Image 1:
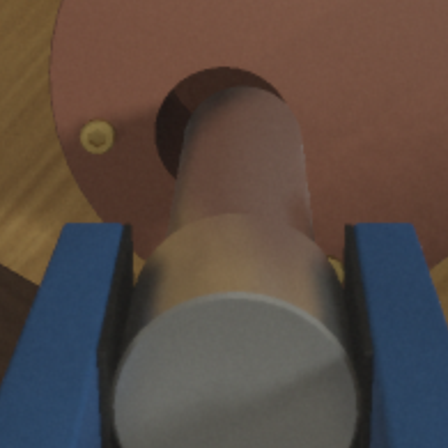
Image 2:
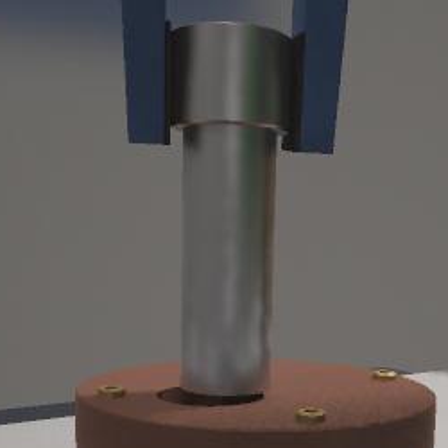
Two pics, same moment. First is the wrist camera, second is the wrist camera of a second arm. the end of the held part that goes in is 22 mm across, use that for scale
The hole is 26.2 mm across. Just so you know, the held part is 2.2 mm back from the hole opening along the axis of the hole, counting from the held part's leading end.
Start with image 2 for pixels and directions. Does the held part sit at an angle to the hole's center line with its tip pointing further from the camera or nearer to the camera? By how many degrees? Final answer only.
0°
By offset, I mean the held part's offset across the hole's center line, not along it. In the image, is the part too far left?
No
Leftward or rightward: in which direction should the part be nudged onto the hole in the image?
Leftward
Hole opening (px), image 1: [224, 133]
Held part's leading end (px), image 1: [243, 142]
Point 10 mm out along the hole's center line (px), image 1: [222, 153]
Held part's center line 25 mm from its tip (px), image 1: [241, 198]
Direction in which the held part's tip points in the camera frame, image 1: [0.00, -0.18, 0.98]
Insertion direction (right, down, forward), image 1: [0.00, -0.18, 0.98]
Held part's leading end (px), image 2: [225, 386]
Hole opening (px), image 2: [210, 394]
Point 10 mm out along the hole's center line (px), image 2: [211, 354]
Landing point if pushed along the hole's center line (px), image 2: [225, 395]
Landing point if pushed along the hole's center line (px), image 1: [243, 138]
